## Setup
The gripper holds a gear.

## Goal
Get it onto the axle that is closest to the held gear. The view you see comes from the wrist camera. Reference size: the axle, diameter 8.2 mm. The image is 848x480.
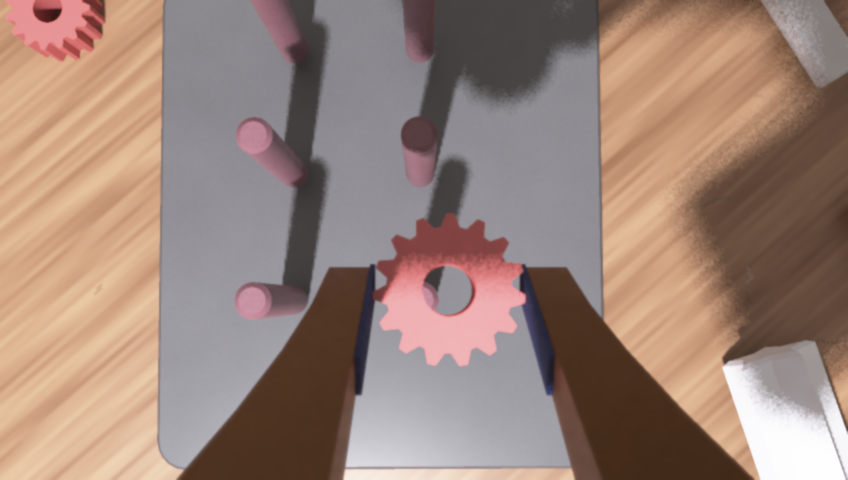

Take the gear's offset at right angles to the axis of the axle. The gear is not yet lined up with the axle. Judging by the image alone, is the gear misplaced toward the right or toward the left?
Toward the right
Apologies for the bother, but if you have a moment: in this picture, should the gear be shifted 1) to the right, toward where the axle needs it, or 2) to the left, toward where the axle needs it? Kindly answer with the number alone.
2
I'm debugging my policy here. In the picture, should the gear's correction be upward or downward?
Downward
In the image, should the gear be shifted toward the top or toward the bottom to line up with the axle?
Toward the bottom
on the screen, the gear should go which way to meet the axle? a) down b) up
a
